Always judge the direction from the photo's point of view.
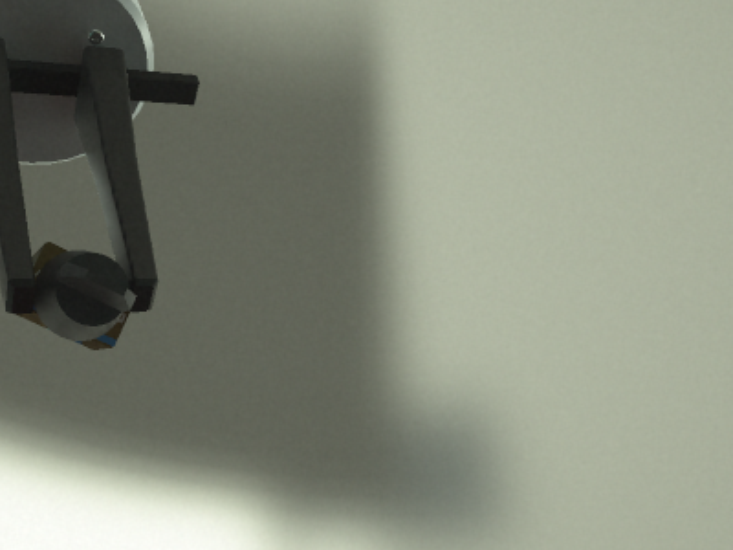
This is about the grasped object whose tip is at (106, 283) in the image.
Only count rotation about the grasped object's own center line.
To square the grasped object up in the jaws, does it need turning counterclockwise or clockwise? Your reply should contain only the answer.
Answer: counterclockwise
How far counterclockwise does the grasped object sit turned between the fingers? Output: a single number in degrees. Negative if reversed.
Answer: -26
